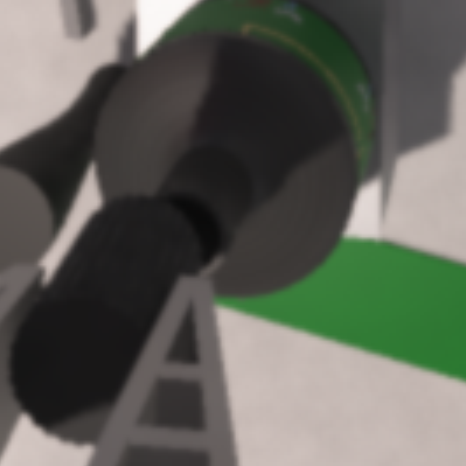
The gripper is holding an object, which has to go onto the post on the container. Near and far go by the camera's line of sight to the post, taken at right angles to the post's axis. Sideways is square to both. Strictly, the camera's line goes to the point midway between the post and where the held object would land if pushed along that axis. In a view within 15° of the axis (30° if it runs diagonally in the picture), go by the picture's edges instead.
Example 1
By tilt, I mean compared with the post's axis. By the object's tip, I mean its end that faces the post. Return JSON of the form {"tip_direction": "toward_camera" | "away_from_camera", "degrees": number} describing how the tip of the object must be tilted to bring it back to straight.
{"tip_direction": "toward_camera", "degrees": 4}
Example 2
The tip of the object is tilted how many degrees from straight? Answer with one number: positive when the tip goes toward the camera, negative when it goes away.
-4°
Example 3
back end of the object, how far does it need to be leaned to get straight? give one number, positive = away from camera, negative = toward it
+4°
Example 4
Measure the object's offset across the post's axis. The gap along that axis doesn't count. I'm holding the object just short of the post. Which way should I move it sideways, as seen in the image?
Right.
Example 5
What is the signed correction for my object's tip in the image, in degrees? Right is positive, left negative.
3°
